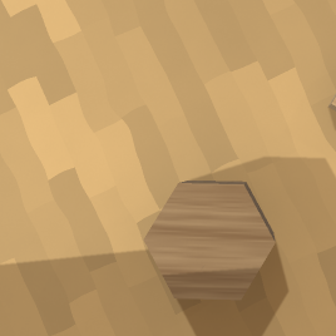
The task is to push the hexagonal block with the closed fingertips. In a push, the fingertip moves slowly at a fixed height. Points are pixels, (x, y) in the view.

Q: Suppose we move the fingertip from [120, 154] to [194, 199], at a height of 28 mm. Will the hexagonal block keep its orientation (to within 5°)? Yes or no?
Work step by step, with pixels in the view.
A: In the view, it goes mostly right.
The center of mass is at [212, 235]. Projected to the push's height, it's at [210, 239].
The push's line passes above the center of mass.
Pushing right, above the center of mass, turns it clockwise.
Answer: No
